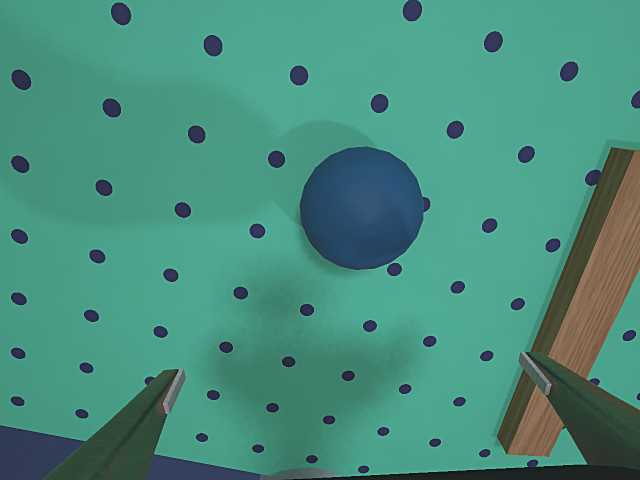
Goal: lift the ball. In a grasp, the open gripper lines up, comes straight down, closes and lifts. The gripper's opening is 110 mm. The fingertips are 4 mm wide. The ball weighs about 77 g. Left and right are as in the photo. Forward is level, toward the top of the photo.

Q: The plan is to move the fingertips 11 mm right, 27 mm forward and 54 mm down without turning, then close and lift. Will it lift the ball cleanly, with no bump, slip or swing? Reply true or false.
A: false

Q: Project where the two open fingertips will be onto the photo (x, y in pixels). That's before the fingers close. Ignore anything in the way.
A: (241, 237) and (490, 225)

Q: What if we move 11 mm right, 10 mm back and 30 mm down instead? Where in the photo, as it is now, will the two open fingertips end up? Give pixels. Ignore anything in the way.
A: (239, 340) and (501, 327)

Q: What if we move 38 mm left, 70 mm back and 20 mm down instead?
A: (137, 464) and (380, 451)

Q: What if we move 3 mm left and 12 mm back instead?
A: (182, 400) and (504, 384)

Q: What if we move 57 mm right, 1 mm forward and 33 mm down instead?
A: (349, 311) and (611, 299)
